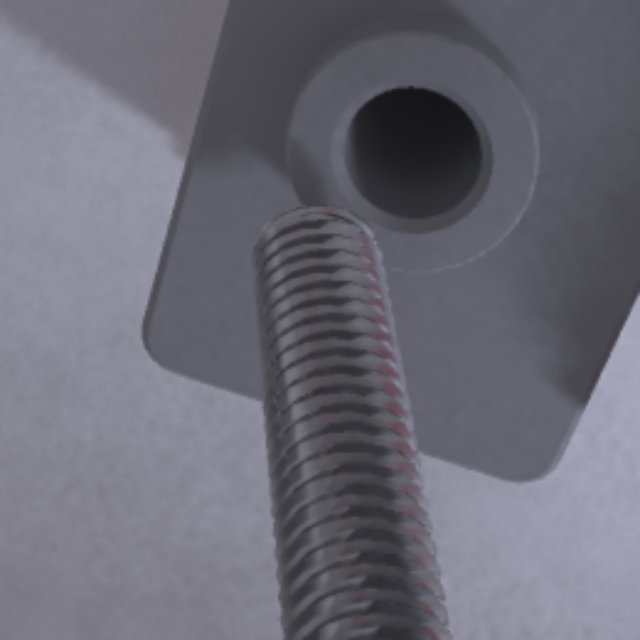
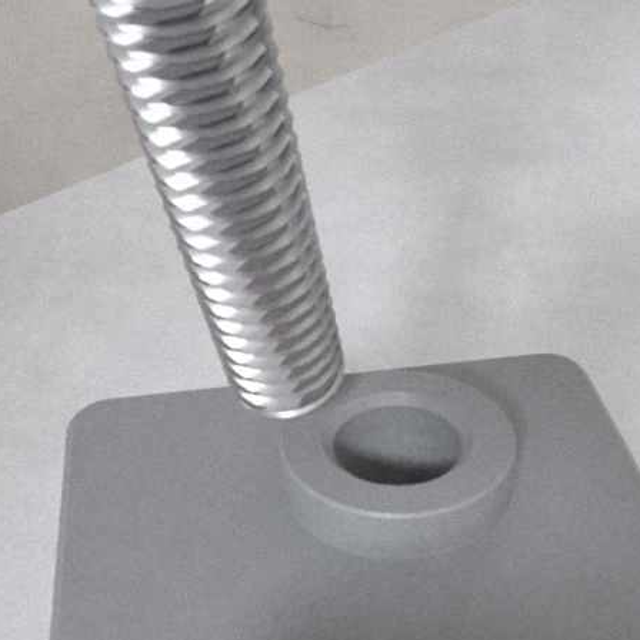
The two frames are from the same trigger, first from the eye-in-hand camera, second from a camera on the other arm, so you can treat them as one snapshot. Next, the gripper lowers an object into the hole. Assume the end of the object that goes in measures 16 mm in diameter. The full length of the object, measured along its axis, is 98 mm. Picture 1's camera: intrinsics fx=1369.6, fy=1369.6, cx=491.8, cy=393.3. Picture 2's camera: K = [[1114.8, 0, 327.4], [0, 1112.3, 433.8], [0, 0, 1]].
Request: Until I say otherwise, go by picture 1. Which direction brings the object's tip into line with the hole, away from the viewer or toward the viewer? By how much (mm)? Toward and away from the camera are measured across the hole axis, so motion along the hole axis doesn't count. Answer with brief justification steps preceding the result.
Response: Picture 1: tip at (315, 253), hole at (412, 158)
Picture 2: tip at (288, 374), hole at (397, 436)
Let g be the gap along the axis, d the offset away from picture 1's camera, and s the offset to the right in picture 1
s ≈ -8.2 mm
In picture 1 it looks 13.9 mm out along the axis: 0.35 g + 0.93 d + 0.06 s = 13.9
In picture 2 it looks 8.1 mm out along the axis: 0.78 g - 0.15 d - 0.61 s = 8.1
Solving: g = 6.5 mm, d = 13.0 mm
Answer: Toward, 13.0 mm

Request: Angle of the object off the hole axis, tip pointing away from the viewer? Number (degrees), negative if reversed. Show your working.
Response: Tip at (315, 253)
50 mm back along its center line: (358, 566)
If it were straight, that would be at (239, 478)
The difference has a component of 70.8 px away from the viewer
At about 8.6 px/mm, that's 70.8 / 8.6 = 8.2 mm
Its rear end leans asin(8.2 / 50) = 9° that way, so its tip points toward the viewer
Answer: -9

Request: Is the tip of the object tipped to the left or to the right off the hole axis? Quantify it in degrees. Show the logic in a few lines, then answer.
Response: Tip at (315, 253)
50 mm back along its center line: (358, 566)
If it were straight, that would be at (239, 478)
The difference has a component of 139.4 px to the right
At about 10.67 px/mm, that's 139.4 / 10.67 = 13.1 mm
Its rear end leans asin(13.1 / 50) = 15° that way, so its tip points to the left
Answer: Left, 15°
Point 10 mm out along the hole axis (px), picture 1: (405, 188)
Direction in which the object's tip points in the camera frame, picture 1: [-0.17, -0.68, 0.71]
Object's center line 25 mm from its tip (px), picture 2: (249, 242)
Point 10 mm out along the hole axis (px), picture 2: (397, 374)
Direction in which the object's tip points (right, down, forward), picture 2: [0.15, 0.56, 0.81]
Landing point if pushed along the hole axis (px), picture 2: (290, 413)
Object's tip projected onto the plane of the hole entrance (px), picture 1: (322, 232)

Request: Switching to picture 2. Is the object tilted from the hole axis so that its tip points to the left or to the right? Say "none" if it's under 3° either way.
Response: Right
